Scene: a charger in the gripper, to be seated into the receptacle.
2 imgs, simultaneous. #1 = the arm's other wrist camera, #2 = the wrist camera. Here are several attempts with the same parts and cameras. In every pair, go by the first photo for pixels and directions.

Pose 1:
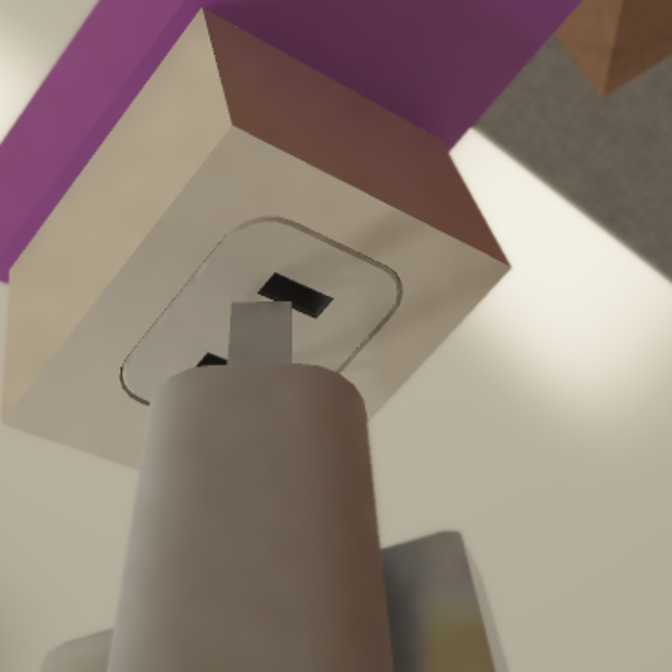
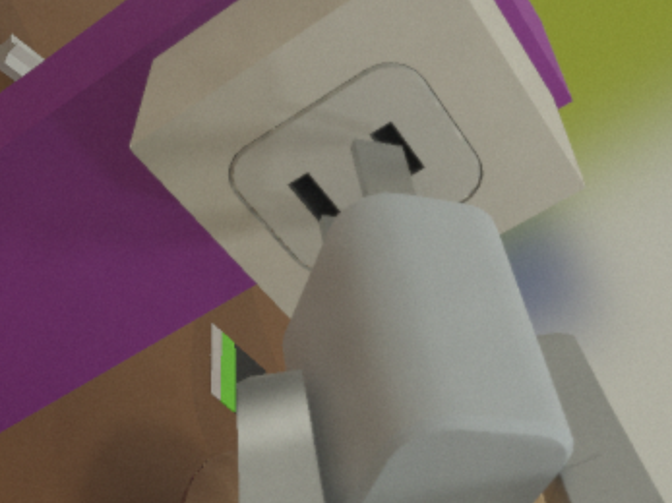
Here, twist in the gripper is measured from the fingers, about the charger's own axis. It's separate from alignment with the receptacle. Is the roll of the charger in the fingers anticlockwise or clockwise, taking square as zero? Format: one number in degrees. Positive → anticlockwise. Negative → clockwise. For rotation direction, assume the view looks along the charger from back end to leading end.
-21
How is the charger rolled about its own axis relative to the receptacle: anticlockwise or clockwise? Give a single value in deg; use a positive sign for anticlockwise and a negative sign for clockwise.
+37
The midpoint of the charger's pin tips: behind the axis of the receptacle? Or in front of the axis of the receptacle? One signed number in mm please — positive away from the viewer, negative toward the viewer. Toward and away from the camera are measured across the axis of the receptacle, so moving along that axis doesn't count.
0
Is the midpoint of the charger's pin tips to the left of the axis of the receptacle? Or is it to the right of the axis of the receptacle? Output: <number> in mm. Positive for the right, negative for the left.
0
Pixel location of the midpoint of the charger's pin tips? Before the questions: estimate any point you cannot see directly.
[264, 353]
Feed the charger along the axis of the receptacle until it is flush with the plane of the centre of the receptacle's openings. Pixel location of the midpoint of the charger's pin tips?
[260, 338]

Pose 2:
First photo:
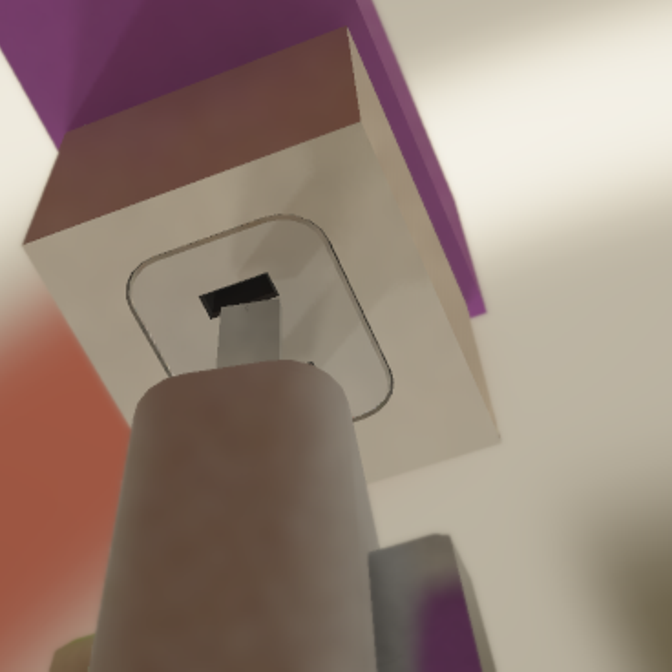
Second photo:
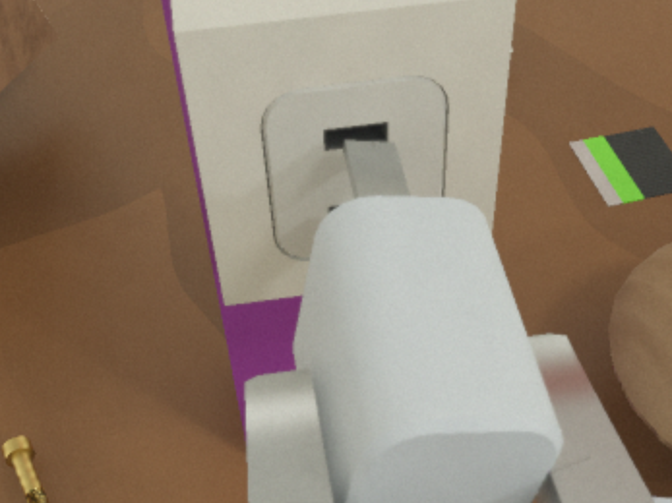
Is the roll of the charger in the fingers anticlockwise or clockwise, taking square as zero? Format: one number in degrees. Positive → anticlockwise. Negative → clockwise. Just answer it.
-12
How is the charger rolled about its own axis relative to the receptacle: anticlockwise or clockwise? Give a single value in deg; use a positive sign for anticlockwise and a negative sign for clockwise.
-12
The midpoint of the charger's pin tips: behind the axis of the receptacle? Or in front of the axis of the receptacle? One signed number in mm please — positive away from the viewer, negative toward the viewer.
0
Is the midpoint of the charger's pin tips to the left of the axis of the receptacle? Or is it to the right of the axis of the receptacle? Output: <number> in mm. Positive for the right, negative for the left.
0
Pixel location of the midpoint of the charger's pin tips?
[263, 354]
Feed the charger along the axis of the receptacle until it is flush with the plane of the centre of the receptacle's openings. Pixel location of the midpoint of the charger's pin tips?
[263, 342]

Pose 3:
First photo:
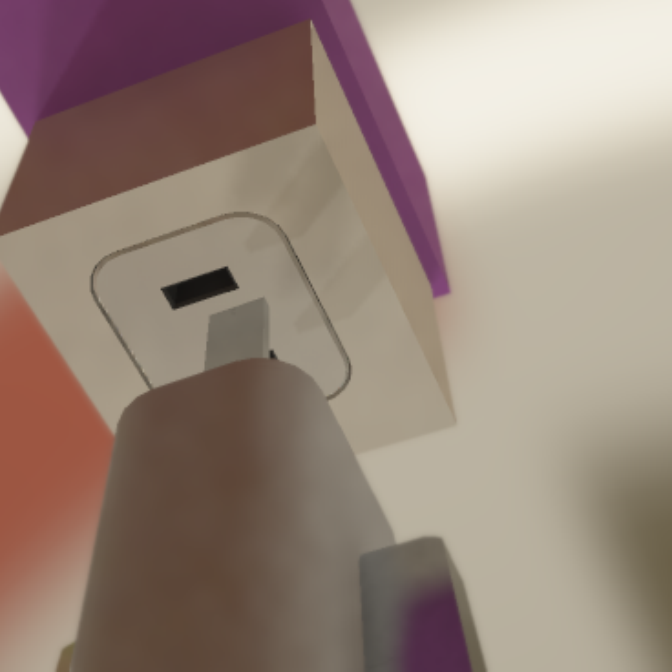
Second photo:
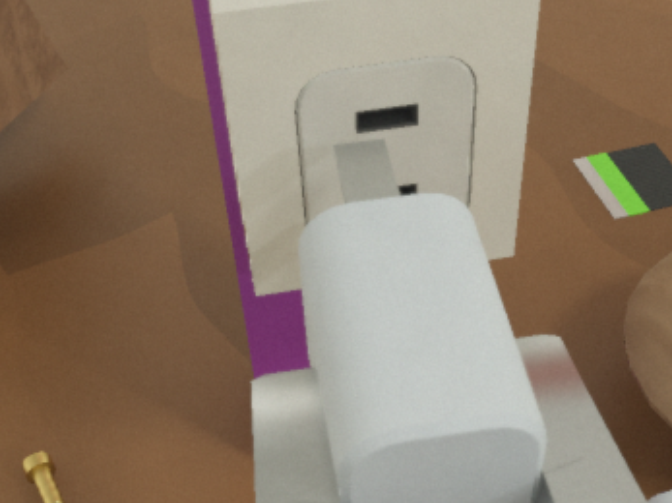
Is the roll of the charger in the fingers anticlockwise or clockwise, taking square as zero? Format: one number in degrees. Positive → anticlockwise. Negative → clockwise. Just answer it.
0
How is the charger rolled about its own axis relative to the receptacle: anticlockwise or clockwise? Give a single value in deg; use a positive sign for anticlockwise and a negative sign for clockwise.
0
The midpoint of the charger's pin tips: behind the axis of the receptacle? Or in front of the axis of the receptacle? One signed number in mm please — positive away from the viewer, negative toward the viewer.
-1
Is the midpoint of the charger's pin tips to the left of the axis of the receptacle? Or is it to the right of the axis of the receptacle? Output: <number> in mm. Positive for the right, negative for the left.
+5
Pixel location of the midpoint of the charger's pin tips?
[263, 354]
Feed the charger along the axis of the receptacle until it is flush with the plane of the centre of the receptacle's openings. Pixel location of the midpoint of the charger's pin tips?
[263, 321]

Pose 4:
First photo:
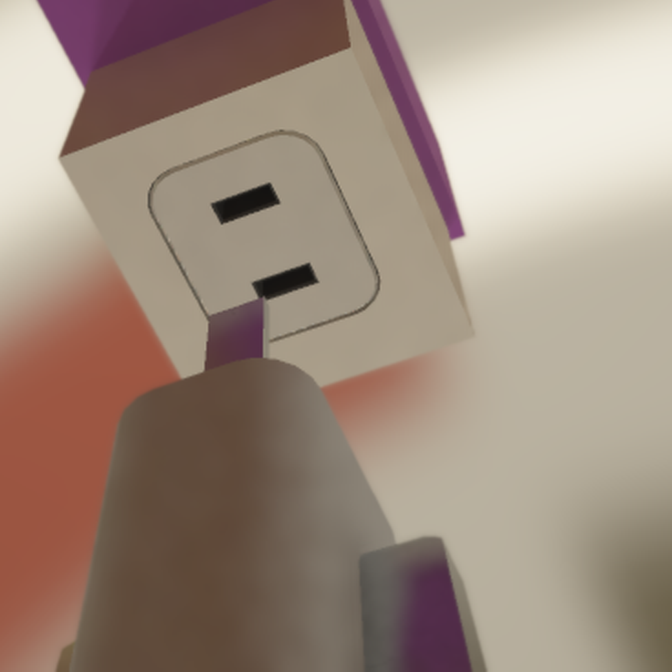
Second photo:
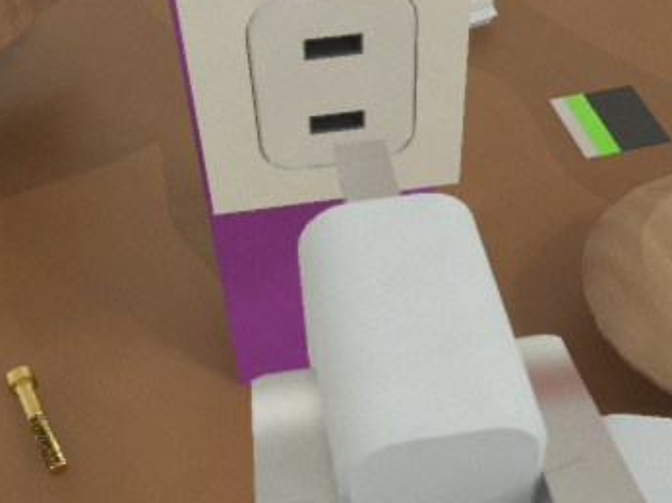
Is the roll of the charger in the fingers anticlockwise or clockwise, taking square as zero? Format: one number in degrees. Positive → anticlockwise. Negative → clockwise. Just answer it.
0
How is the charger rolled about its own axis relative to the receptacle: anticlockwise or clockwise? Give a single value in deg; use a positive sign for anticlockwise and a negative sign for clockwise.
0
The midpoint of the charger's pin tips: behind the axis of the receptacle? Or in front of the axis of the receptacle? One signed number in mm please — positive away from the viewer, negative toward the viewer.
0
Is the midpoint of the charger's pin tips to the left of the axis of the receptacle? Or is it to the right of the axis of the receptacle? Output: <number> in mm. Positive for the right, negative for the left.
0
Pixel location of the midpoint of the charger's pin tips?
[263, 354]
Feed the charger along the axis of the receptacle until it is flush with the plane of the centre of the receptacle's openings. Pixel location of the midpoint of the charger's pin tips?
[265, 243]

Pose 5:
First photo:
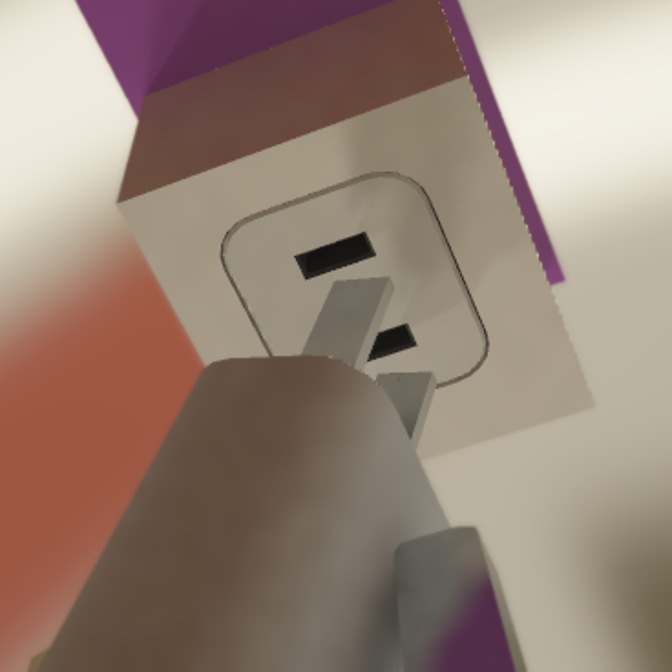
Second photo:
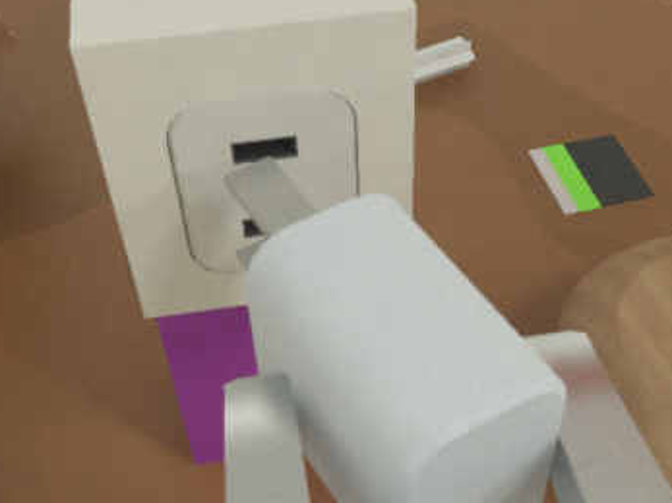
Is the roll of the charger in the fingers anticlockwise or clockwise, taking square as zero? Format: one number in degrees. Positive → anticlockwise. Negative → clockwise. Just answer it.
0
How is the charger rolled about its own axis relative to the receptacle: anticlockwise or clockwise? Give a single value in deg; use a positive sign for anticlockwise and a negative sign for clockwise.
0
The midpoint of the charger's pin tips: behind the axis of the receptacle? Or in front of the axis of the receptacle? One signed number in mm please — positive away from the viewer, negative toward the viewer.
+1
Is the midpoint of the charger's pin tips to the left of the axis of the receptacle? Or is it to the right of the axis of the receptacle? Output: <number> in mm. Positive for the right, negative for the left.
+3
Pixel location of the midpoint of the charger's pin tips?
[387, 329]
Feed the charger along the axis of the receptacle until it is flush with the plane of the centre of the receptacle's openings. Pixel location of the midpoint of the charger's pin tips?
[383, 302]
